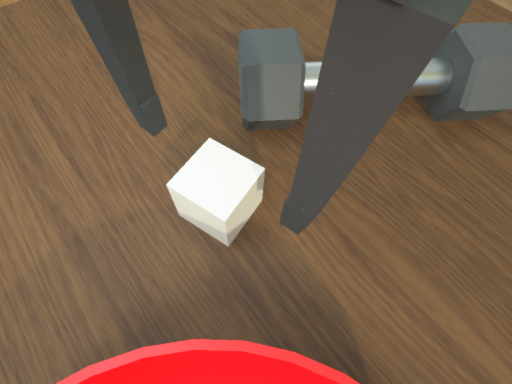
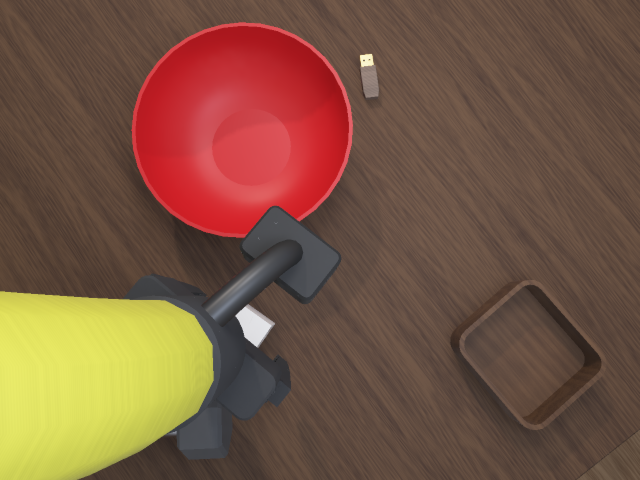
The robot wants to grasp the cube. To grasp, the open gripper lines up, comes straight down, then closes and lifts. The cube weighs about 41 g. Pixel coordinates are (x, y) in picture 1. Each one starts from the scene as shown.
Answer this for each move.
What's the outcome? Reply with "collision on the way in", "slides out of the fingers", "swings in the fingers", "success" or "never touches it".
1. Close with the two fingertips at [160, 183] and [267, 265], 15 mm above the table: success
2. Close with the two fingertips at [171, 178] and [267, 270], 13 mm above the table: success
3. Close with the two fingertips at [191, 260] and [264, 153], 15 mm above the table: success
